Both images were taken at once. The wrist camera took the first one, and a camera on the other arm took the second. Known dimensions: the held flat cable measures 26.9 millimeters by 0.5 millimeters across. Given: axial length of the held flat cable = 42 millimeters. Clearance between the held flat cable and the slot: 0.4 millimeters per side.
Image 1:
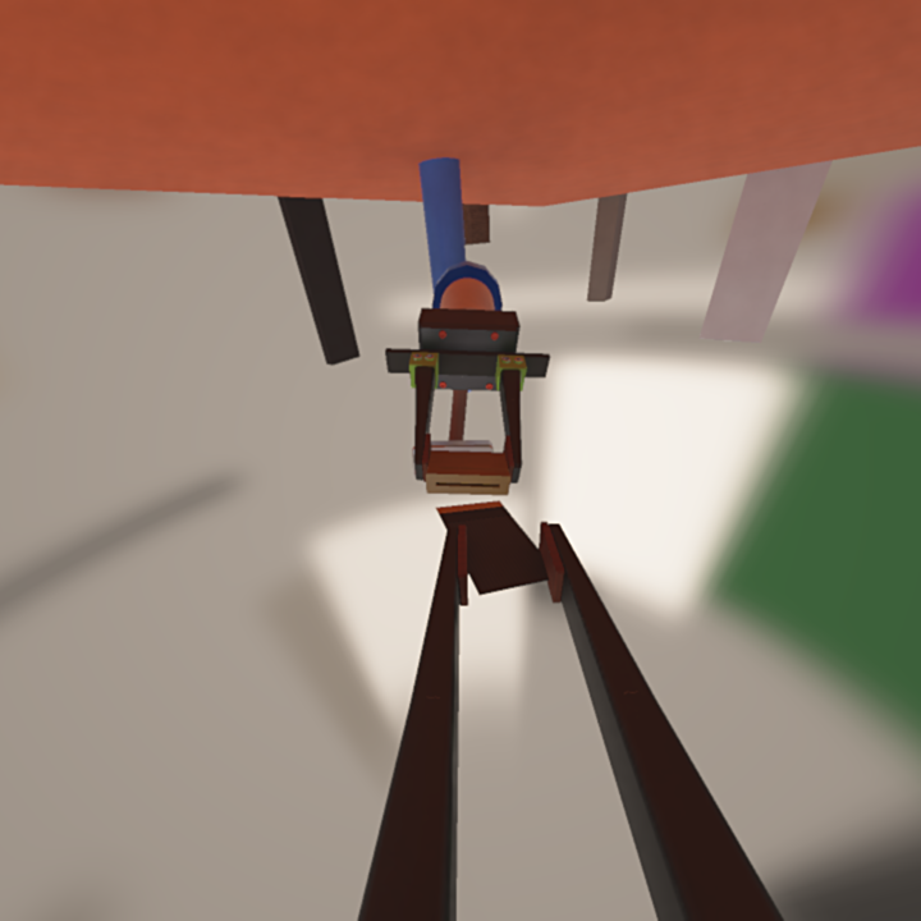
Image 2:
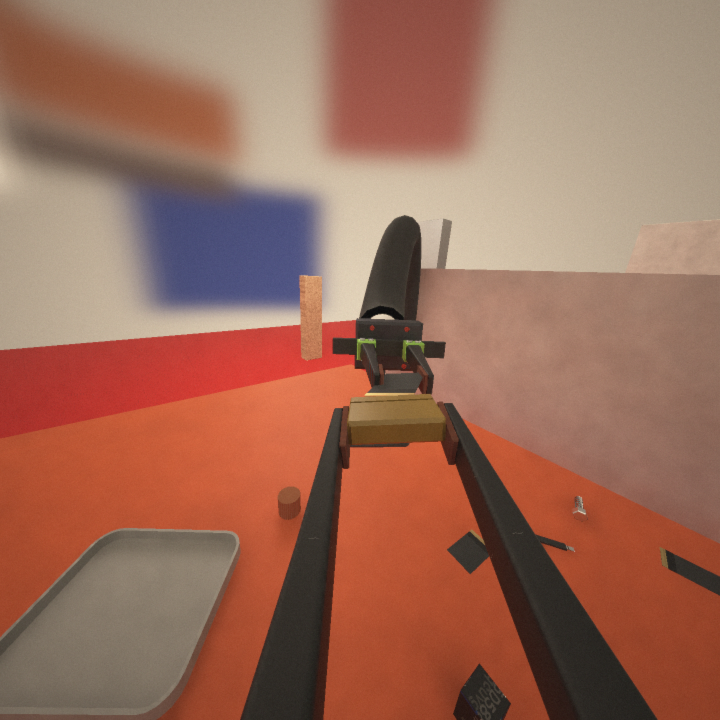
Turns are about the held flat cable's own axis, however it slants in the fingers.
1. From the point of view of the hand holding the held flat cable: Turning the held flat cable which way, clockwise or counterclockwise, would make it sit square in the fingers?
Counterclockwise
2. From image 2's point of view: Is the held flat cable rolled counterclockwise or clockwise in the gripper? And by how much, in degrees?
11° counterclockwise
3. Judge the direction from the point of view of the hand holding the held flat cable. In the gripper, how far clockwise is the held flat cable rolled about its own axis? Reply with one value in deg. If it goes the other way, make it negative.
11
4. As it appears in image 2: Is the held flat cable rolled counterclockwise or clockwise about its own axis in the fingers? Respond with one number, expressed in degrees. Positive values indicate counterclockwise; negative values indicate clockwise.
11
